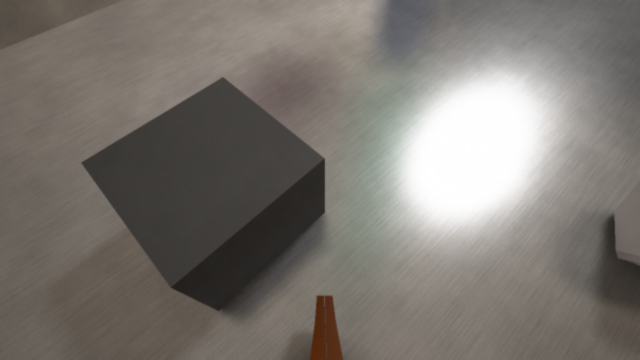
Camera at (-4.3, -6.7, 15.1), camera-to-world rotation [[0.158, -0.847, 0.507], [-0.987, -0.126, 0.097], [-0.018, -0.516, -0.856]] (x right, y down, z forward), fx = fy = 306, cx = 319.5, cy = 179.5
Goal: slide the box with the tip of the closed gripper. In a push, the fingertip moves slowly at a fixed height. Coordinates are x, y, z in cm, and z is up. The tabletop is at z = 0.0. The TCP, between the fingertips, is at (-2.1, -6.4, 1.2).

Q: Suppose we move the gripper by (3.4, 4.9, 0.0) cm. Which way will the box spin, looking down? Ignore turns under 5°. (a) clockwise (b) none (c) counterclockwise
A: b

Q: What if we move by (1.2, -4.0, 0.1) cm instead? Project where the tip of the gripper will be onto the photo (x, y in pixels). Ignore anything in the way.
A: (420, 291)
